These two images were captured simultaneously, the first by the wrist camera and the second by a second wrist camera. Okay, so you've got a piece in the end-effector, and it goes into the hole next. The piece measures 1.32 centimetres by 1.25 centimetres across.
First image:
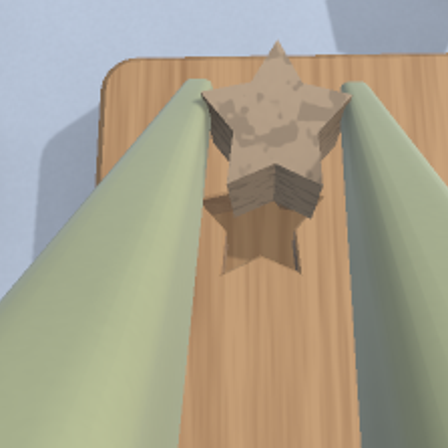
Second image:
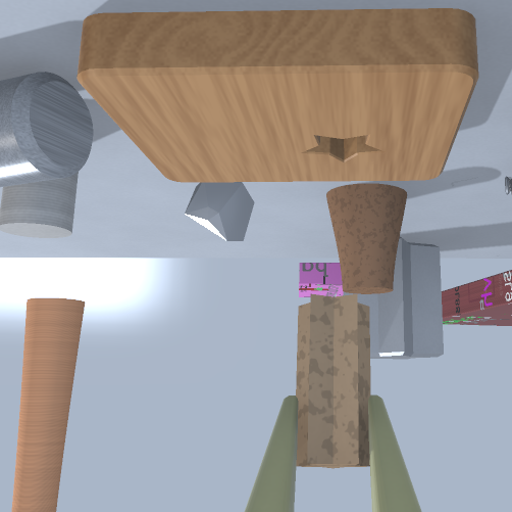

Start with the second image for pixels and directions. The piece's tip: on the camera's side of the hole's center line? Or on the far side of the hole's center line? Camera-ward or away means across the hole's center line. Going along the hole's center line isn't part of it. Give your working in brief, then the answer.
The second image: leading end at (333, 303), hole at (343, 148)
The first image: leading end at (274, 164), hole at (259, 218)
Let g be the gap along the axis, d the offset away from the second image's camera, and s the offset to the right in the second image
s ≈ -1.8 mm
In the second image it looks 28.1 mm out along the axis: 0.94 g + 0.34 d = 28.1
In the first image it looks 5.6 mm out along the axis: 0.26 g + 0.97 d + 0.04 s = 5.6
Solving: g = 30.8 mm, d = -2.4 mm
So: Camera's side

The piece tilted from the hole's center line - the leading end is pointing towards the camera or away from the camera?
Away

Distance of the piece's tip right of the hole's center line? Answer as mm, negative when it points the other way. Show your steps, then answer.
Leading end at (333, 303), hole at (343, 148)
Gap along the axis ≈ 30.7 mm
Pushed straight in, it lands at (334, 143)
Its miss has a component of 9.0 px left
Scale that way ≈ 5.11 px/mm
Offset = 9.0 / 5.11 = 1.8 mm
So: -1.8

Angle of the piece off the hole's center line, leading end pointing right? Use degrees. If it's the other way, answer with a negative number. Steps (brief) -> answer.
Leading end at (333, 303)
20 mm back along its center line: (333, 417)
If it were straight, that would be at (333, 417)
The difference has a component of 0.4 px left
At about 5.8 px/mm, that's 0.4 / 5.8 = 0.1 mm
Its back end leans asin(0.1 / 20) = 0° that way
So: 0

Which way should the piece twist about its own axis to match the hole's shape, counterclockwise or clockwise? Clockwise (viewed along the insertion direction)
Counterclockwise
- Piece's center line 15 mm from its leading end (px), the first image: (275, 142)
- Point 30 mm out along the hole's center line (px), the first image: (258, 145)
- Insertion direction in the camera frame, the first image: [-0.01, 0.49, 0.87]
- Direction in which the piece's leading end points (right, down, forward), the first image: [-0.02, 0.34, 0.94]
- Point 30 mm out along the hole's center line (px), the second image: (343, 300)
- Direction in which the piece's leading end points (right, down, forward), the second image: [0.00, -0.91, 0.41]
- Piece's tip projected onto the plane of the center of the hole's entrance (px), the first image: (272, 237)
